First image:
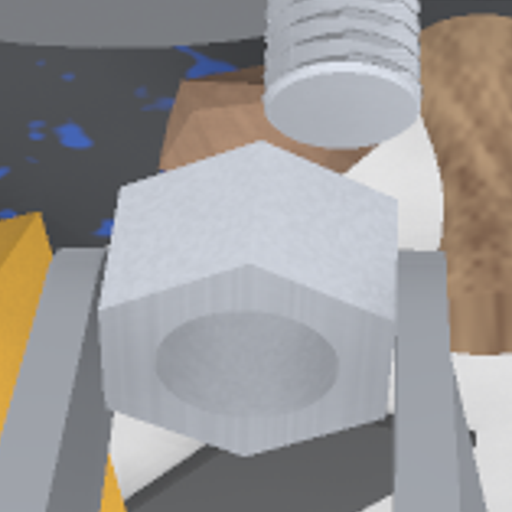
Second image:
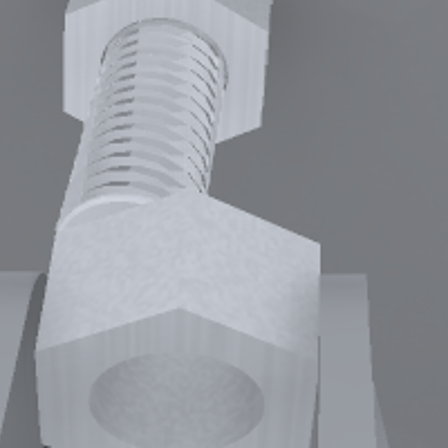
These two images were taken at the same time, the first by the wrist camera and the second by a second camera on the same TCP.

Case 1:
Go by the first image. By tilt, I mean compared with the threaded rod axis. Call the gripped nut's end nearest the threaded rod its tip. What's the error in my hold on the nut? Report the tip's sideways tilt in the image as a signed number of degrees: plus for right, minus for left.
2°
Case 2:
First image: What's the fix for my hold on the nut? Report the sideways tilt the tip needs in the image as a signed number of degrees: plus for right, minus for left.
-2°
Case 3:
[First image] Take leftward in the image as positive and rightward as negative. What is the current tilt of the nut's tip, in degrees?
-2°
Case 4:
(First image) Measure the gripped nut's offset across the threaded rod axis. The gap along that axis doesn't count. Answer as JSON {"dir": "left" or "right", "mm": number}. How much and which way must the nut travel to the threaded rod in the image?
{"dir": "right", "mm": 5.9}
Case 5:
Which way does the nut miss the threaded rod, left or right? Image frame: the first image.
left
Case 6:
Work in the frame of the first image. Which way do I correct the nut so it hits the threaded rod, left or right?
right
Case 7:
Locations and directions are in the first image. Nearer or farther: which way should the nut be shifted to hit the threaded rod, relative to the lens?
Nearer
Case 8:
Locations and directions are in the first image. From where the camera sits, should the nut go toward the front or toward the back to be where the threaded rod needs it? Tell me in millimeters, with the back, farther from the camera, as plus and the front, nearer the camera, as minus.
-4.6 mm
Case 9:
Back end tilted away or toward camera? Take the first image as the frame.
toward
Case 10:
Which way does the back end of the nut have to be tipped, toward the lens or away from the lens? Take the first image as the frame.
Away from the lens
